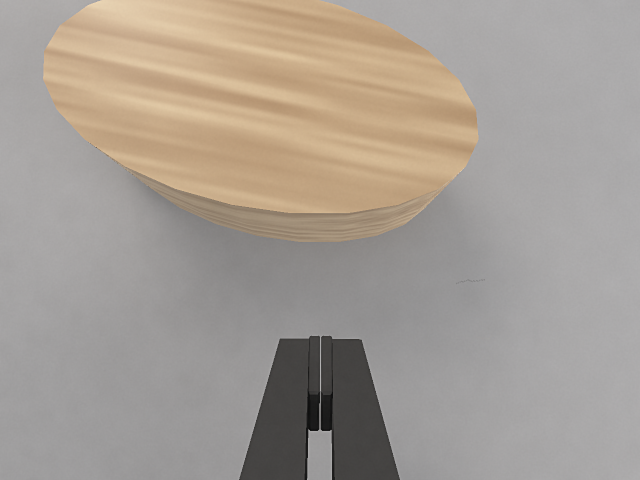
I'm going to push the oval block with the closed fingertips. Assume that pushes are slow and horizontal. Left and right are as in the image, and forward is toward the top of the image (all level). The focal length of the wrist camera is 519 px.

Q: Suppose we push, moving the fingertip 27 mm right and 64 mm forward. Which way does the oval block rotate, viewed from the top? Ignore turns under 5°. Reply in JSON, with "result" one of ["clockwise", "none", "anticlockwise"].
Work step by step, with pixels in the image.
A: The push goes from [320, 354] to [434, 82].
In the image, it goes mostly up.
The center of mass is at [268, 130]. Projected to the push's height, it's at [262, 109].
The push's line passes right of the center of mass.
Pushing up, right of the center of mass, turns it counterclockwise.
Answer: {"result": "anticlockwise"}

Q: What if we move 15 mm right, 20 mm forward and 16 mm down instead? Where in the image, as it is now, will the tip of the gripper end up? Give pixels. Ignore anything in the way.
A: [378, 269]
